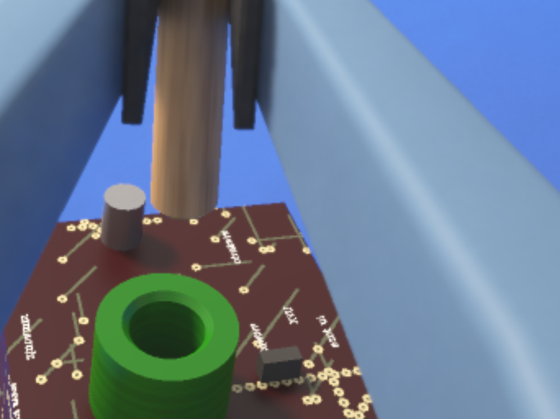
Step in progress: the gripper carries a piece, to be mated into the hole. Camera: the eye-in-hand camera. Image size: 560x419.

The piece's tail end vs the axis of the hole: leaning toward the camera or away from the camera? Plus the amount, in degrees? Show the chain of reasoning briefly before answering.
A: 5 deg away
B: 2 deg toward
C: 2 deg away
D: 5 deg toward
If it were straight, the piece would be seen about 53° from end-on
It's seen about 58° from end-on
Its tail end leans 58 - 53 = 5° away from the camera, so its tip points toward the camera
Answer: A
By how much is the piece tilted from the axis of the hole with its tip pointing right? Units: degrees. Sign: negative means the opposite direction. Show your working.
Tip at (184, 203)
20 mm back along its center line: (191, 58)
If it were straight, that would be at (200, 65)
The difference has a component of 10.4 px left
At about 8.2 px/mm, that's 10.4 / 8.2 = 1.3 mm
Its tail end leans asin(1.3 / 20) = 4° that way, so its tip points right
Answer: +4
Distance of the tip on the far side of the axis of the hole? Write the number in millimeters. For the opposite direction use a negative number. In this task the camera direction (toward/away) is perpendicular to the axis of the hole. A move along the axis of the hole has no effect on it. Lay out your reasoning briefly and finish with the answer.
Tip at (184, 203), hole at (167, 323)
Gap along the axis ≈ 22.3 mm
Pushed straight in, it lands at (167, 341)
Its miss has a component of 17.8 px toward the camera
Scale that way ≈ 5.49 px/mm
Offset = 17.8 / 5.49 = 3.2 mm
Answer: -3.2
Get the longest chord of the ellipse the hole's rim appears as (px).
78 px
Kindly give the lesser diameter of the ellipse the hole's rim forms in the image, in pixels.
57 px
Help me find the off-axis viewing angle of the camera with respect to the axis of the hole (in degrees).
47 deg
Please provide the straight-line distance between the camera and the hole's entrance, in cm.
15.3 cm
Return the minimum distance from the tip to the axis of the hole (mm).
3.2 mm
